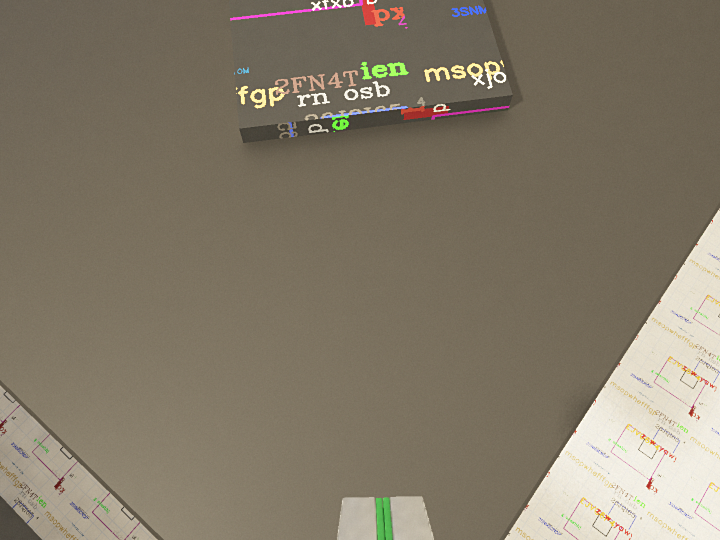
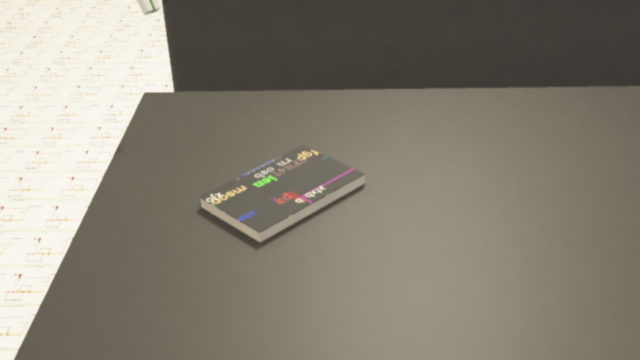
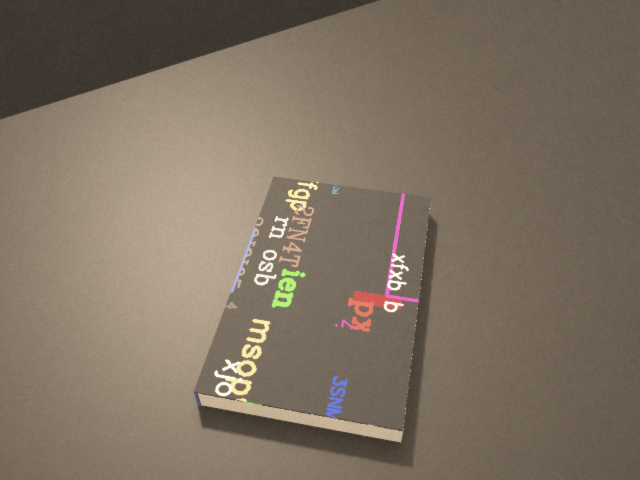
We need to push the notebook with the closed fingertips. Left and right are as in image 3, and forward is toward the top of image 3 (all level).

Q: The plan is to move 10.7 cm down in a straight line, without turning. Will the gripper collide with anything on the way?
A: No.
